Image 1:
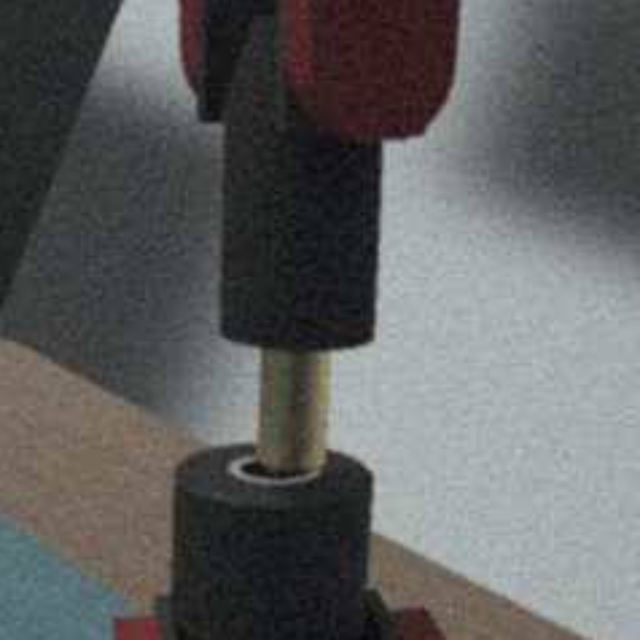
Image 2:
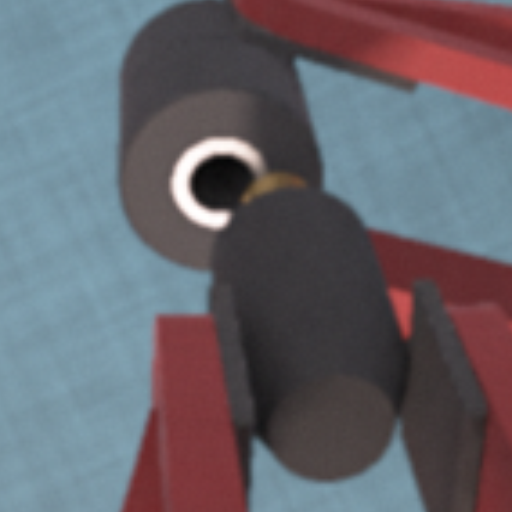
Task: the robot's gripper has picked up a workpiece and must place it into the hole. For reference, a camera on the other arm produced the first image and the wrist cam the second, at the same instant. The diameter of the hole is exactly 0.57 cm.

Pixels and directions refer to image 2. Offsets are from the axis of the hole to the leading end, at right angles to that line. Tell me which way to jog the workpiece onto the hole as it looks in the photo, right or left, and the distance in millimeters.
Left, 4 millimeters
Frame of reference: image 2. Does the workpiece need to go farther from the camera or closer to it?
Closer to the camera, by 2 mm.
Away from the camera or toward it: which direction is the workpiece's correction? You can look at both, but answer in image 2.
Toward the camera.
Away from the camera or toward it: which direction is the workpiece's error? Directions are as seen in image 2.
Away from the camera.
